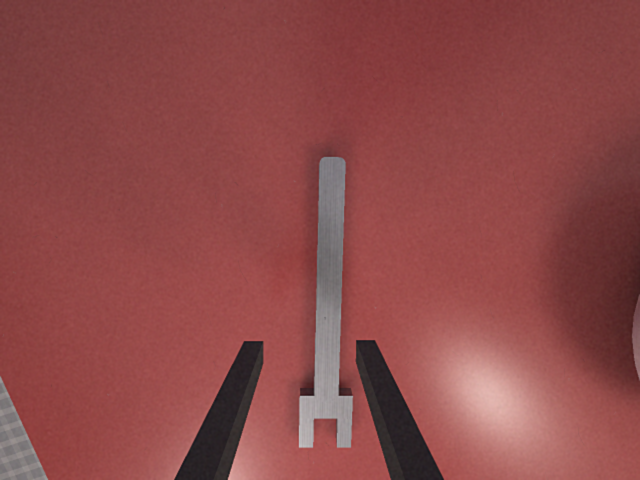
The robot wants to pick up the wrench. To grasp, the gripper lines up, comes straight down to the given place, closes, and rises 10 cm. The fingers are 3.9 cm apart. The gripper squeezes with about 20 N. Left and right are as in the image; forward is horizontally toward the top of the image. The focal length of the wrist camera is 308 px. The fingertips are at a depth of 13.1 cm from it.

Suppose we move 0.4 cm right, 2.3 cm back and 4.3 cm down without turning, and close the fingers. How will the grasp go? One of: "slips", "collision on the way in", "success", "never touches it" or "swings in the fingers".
success

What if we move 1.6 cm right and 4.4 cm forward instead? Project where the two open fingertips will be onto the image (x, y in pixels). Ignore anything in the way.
(301, 247) and (395, 247)

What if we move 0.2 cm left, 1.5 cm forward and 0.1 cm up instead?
(257, 318) and (351, 318)

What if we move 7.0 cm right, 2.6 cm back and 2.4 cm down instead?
(407, 376) and (482, 375)

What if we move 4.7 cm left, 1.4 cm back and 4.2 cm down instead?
(191, 343) and (261, 342)

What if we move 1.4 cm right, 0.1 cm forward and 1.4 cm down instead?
(298, 334) and (381, 334)

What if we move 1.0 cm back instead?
(264, 374) and (355, 373)

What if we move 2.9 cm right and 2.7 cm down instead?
(327, 326) and (403, 325)
